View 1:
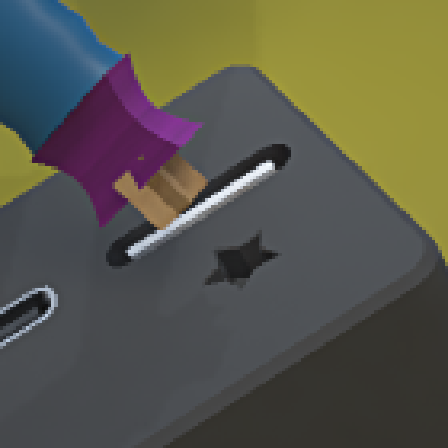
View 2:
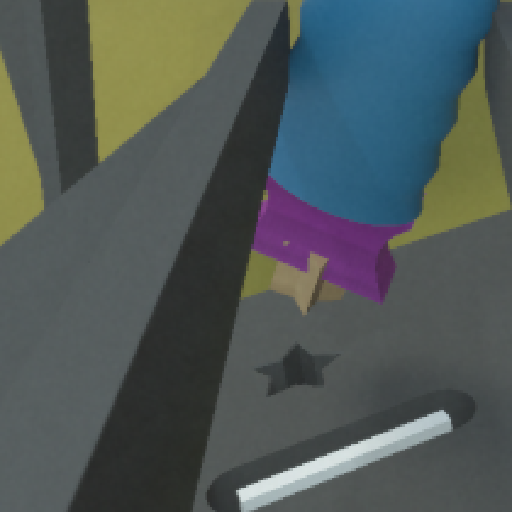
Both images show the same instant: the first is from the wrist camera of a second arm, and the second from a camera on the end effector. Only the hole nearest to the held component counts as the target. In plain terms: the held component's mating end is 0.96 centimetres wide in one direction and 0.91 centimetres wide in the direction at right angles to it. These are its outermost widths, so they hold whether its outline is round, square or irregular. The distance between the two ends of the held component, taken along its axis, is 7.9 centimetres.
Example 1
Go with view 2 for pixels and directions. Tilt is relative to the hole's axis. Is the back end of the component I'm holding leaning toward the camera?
Yes.
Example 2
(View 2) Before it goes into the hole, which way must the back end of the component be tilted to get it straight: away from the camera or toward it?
The back end must be tilted 24° away from the camera.
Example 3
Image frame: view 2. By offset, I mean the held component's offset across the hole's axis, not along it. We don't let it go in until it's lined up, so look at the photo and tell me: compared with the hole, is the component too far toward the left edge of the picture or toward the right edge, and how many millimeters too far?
Toward the right edge, 3.1 mm
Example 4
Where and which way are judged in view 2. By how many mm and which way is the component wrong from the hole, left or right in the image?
3.1 mm right
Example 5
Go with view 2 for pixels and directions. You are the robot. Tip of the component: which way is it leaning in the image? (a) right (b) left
b
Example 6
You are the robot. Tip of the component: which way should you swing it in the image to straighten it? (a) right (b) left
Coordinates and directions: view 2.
a
